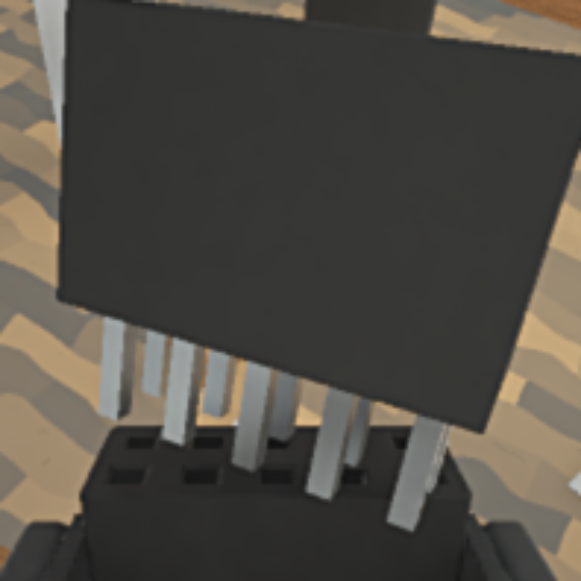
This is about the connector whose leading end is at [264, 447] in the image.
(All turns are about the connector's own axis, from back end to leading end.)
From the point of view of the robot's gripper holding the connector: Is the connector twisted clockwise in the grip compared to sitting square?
no

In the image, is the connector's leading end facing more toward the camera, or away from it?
away
